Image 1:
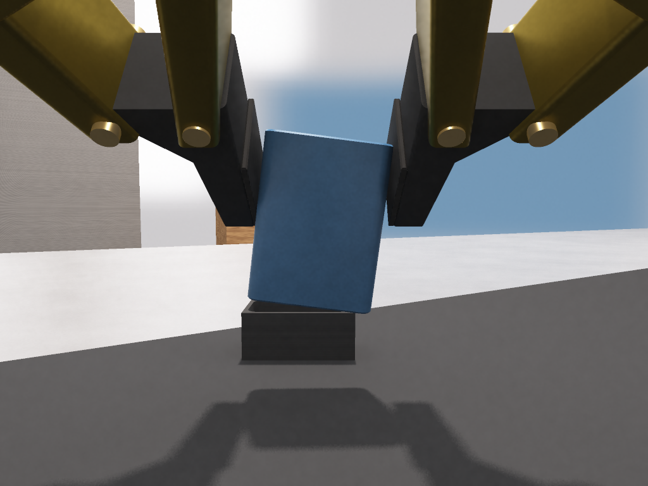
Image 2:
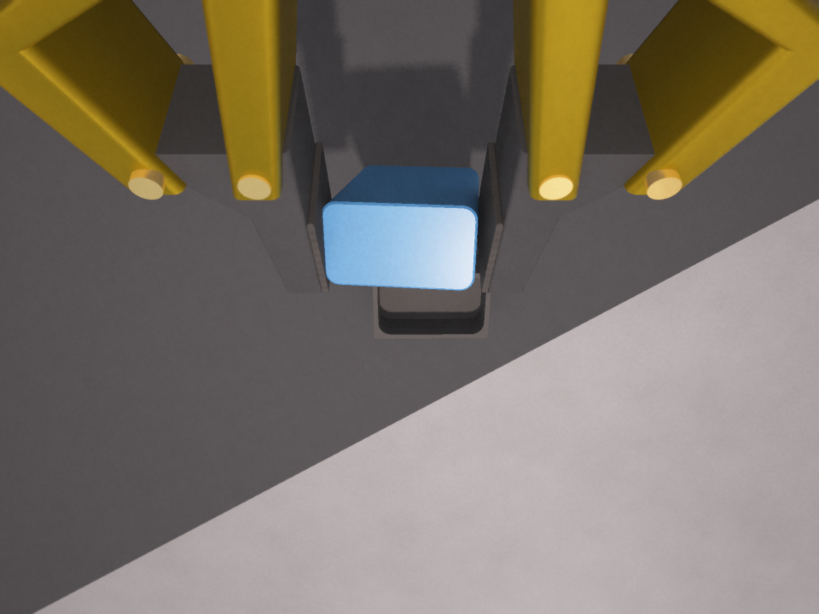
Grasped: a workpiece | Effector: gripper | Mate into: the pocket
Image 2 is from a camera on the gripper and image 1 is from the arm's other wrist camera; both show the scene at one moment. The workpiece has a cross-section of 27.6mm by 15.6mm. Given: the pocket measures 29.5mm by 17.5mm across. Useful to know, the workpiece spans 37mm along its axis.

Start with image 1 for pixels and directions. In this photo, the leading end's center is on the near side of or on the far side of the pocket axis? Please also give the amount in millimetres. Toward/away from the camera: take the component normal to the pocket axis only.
32.5 mm to the near side
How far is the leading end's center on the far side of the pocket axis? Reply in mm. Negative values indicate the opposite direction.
-32.5
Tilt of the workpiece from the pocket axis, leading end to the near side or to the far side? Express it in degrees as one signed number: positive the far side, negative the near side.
3.3
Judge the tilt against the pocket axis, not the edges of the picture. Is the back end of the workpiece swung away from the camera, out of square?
No
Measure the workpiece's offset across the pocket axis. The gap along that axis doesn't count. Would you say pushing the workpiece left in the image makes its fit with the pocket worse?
No
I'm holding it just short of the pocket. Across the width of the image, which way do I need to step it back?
To the left.
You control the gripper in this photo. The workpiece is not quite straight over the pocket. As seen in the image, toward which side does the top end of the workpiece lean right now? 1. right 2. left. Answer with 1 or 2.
1
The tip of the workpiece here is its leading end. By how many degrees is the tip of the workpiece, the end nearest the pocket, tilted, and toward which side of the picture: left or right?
7.0° to the left
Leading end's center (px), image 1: [309, 299]
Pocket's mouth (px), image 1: [299, 305]
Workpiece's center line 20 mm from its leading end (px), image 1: [320, 214]
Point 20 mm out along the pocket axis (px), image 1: [299, 239]
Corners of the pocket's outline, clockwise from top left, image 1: [254, 300], [347, 300], [350, 311], [246, 311]
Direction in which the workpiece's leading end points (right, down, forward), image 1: [-0.12, 0.98, 0.12]
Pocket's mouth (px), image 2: [431, 306]
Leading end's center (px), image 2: [419, 199]
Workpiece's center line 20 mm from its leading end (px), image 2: [409, 222]
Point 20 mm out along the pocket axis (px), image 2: [434, 343]
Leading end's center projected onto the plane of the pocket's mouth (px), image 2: [418, 190]
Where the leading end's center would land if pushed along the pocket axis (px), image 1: [309, 333]
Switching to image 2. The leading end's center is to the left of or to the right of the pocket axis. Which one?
Left
